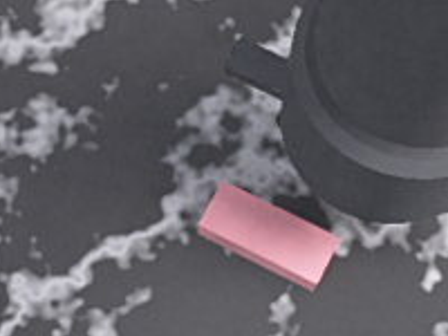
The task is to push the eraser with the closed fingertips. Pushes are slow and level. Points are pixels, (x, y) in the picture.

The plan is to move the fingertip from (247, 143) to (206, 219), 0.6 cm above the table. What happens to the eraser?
It slides, and turns counterclockwise by about 40° (seen from above).
